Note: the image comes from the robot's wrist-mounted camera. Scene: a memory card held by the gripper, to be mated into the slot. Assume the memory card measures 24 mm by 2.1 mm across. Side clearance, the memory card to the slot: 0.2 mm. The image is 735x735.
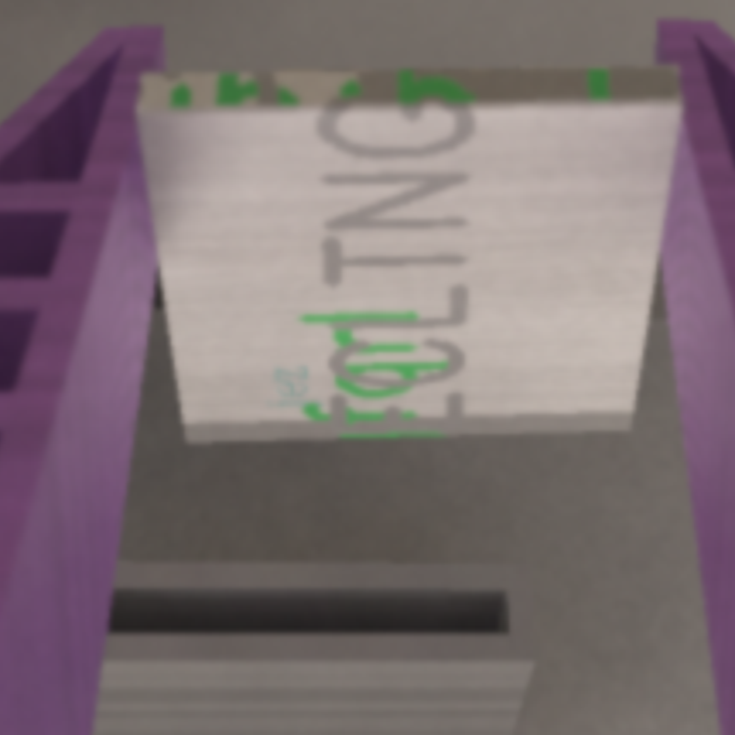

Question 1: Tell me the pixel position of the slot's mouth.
x=302, y=611
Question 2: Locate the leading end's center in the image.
x=410, y=418
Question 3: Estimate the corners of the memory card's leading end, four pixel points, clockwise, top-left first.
x=190, y=405, x=627, y=394, x=629, y=431, x=186, y=444
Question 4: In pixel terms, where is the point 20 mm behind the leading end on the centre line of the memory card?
x=411, y=227
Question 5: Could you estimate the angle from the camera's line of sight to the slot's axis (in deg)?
22.3
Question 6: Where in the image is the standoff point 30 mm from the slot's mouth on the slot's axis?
x=338, y=351
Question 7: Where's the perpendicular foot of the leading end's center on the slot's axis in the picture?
x=322, y=469
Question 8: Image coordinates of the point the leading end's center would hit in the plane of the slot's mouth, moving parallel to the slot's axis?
x=382, y=561
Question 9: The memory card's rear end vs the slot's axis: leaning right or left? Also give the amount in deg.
4.9° left
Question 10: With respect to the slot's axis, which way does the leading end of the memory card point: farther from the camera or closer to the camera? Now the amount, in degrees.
2.2° farther
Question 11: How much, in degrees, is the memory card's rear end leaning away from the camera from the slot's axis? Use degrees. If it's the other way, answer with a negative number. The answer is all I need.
-2.2
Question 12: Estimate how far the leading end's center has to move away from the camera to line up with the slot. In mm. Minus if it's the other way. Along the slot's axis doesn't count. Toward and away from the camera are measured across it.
-3.5
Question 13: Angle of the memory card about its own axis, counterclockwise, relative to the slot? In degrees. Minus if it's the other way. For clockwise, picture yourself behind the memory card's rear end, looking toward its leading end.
0.0
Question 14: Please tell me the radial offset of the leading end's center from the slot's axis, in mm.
5.5
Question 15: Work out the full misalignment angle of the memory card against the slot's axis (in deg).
5.4
